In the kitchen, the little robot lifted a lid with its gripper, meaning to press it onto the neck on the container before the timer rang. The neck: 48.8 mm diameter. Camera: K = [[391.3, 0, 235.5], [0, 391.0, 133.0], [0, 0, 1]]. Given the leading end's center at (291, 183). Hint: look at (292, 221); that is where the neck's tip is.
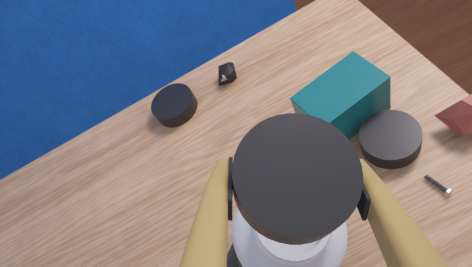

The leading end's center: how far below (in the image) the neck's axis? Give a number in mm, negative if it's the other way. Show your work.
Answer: Leading end at (291, 183), neck at (292, 221)
Gap along the axis ≈ 74.4 mm
Pushed straight on, it lands at (281, 222)
Its miss has a component of 0.6 px down in the image
Scale that way ≈ 1.61 px/mm
Offset = 0.6 / 1.61 = 0.4 mm
Answer: 0.4

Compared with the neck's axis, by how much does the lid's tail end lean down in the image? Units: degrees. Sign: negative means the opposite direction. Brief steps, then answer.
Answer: Leading end at (291, 183)
10 mm back along its center line: (294, 177)
If it were straight, that would be at (293, 176)
The difference has a component of 0.8 px down in the image
At about 2.24 px/mm, that's 0.8 / 2.24 = 0.4 mm
Its tail end leans asin(0.4 / 10) = 2° that way, so its leading end points up in the image
Answer: 2

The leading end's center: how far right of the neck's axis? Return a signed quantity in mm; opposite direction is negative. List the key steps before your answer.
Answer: Leading end at (291, 183), neck at (292, 221)
Gap along the axis ≈ 74.4 mm
Pushed straight on, it lands at (281, 222)
Its miss has a component of 11.6 px left
Scale that way ≈ 1.62 px/mm
Offset = 11.6 / 1.62 = 7.2 mm
Answer: -7.2

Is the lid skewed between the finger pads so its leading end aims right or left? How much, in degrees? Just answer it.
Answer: 0 degrees
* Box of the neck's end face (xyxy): [255, 185, 331, 260]
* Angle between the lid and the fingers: 54 degrees
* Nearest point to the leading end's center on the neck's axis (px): (307, 182)
